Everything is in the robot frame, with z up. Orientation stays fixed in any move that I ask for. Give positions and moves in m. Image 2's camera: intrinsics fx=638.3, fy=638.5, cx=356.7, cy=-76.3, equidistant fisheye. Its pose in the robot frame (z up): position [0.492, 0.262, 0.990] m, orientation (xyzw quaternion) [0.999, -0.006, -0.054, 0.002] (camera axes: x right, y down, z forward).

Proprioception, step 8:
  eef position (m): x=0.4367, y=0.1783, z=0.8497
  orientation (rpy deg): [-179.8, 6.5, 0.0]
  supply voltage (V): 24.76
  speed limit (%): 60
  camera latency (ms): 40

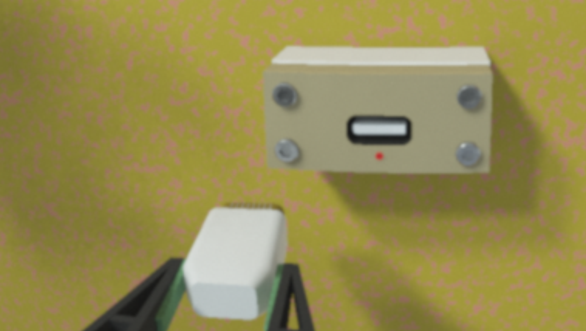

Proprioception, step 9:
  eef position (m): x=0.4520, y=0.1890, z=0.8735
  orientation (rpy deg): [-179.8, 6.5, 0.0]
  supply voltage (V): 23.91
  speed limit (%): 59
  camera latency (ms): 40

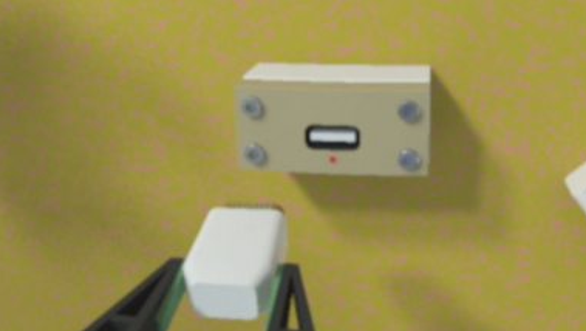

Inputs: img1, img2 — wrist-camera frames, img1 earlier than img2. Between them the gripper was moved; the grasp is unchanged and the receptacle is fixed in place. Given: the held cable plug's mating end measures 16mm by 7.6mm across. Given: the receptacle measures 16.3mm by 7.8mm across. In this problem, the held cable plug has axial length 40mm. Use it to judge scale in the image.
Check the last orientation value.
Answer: [-179.8, 6.5, 0.0]
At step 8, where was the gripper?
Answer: x=0.4367, y=0.1783, z=0.8497
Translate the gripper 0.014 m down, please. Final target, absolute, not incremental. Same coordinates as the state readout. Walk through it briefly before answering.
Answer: Now at x=0.4520, y=0.1890, z=0.8735
Move by x=0.0000, y=0.0000, z=-0.0140
x: 0.4520 + 0.0000 = 0.4520
y: 0.1890 + 0.0000 = 0.1890
z: 0.8735 - 0.0140 = 0.8595
Answer: x=0.4520, y=0.1890, z=0.8595
